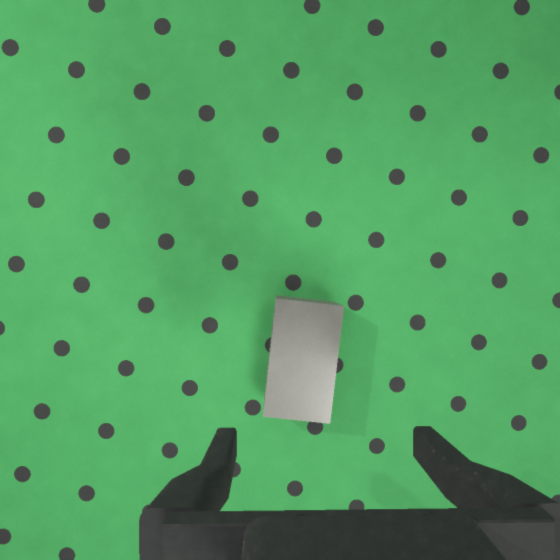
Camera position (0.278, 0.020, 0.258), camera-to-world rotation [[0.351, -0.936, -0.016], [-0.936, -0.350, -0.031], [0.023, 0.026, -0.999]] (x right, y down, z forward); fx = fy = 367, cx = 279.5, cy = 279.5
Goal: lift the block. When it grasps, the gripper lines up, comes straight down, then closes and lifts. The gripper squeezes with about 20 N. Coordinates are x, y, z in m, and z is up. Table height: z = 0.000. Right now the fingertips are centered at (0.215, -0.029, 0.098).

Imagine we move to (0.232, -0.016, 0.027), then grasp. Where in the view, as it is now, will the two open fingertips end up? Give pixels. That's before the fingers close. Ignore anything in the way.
(237, 359) and (360, 358)

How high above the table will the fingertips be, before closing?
0.027 m

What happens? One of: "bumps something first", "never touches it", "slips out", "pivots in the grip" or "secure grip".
secure grip

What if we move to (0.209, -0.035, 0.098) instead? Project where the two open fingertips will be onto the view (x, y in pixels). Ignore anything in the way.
(245, 460) and (420, 459)

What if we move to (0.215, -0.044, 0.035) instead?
(270, 403) and (396, 402)

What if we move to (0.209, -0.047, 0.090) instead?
(271, 460) and (438, 459)

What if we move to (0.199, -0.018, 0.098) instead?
(200, 469) and (376, 467)

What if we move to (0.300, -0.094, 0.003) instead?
(379, 297) and (489, 297)

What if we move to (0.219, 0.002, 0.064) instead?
(190, 386) and (337, 385)
